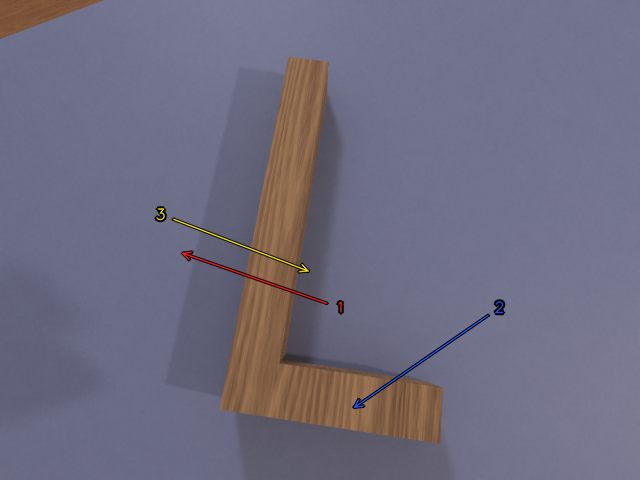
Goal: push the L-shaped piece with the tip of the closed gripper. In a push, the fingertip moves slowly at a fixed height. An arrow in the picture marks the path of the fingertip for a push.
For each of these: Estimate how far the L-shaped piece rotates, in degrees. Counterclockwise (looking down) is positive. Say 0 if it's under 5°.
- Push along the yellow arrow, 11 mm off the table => 0
